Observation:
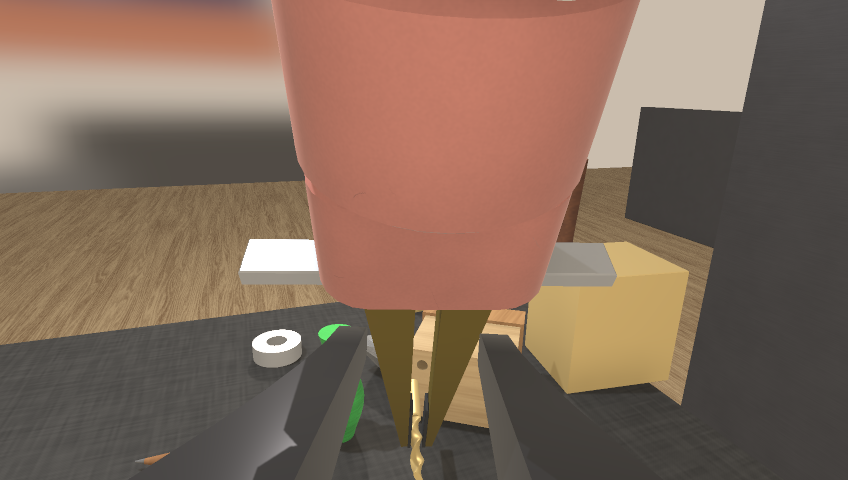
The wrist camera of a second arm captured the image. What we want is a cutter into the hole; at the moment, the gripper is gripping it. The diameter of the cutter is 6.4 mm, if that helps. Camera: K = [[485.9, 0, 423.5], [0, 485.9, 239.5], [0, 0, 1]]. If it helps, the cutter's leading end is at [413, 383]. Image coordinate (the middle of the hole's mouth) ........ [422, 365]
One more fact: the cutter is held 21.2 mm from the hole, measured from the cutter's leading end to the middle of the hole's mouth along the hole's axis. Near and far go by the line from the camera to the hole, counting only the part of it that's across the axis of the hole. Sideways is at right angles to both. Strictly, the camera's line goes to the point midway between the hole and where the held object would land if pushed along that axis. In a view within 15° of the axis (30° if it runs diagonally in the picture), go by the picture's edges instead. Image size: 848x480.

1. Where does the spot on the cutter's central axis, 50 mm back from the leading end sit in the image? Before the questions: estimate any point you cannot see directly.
[416, 440]
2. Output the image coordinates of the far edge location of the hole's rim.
[420, 369]
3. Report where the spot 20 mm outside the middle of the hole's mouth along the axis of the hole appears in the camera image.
[413, 383]
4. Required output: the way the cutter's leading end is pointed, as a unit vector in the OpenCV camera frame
[-0.05, -0.26, 0.96]
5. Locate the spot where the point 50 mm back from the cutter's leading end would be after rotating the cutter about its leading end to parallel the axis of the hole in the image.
[386, 441]
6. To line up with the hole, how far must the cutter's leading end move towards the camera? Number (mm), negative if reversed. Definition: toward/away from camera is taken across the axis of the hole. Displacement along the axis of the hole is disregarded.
-0.8
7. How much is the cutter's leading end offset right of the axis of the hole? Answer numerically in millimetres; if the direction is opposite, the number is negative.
-0.4
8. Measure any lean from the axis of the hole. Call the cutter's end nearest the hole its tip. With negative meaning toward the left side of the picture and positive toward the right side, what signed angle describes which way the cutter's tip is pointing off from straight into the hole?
-14.7°
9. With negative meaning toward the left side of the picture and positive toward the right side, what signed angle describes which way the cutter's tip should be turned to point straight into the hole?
+14.7°
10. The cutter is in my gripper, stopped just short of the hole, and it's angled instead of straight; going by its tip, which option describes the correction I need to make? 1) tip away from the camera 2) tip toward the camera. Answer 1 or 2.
2
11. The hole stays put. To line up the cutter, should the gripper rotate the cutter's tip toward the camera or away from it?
Rotate the tip 8.2° toward the camera.
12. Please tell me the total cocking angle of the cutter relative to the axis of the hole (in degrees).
16.8 deg
